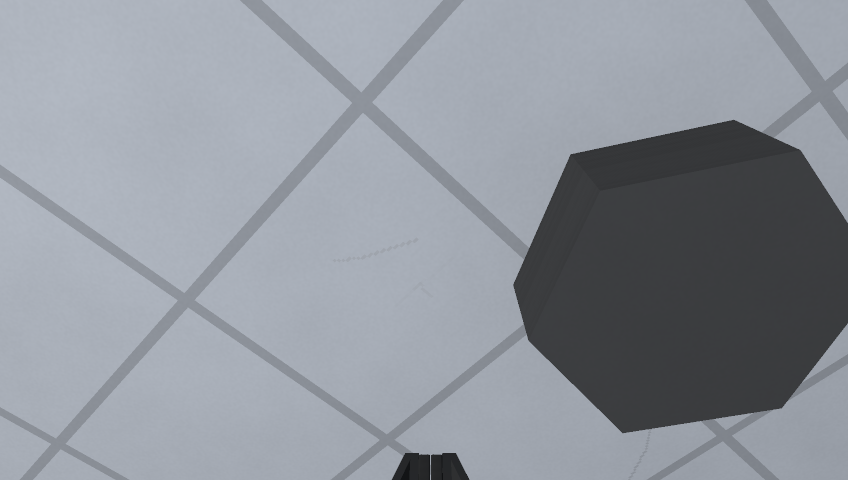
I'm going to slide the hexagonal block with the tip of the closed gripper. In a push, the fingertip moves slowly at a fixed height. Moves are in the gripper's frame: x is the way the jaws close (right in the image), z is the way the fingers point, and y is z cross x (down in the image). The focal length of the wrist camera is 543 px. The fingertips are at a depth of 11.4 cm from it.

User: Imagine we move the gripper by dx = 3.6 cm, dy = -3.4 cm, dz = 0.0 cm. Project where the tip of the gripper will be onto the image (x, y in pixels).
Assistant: (628, 331)

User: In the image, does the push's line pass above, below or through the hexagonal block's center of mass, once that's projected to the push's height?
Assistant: Through it

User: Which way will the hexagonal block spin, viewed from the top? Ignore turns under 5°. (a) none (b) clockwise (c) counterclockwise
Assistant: a

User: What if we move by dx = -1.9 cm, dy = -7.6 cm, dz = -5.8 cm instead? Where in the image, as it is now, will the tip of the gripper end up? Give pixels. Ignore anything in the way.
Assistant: (78, 306)
